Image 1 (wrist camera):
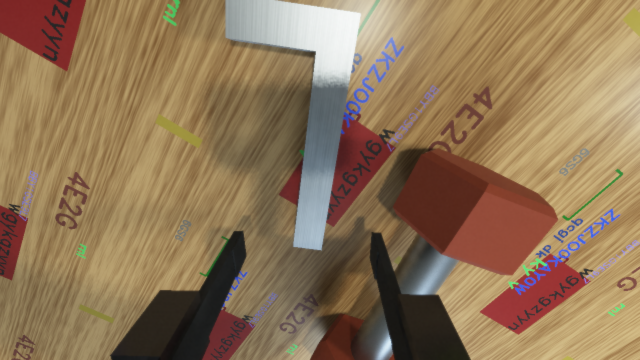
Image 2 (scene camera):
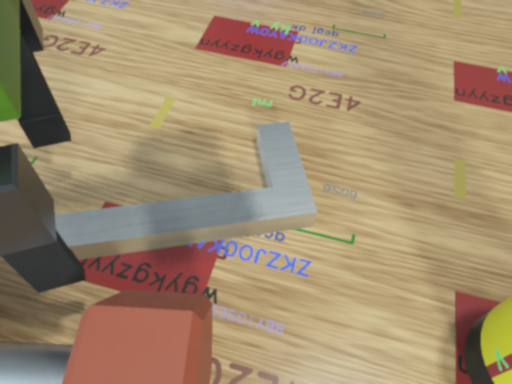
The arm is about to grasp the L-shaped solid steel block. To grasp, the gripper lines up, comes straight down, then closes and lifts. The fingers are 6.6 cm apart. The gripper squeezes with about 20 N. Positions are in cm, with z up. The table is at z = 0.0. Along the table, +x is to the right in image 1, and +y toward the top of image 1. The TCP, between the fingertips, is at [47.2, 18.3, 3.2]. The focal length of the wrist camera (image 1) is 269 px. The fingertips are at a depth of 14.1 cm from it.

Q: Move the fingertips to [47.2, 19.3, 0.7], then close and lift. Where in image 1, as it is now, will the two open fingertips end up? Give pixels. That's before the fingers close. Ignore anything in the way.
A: [255, 204] and [365, 205]

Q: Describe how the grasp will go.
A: It's held firmly, and lifts cleanly.
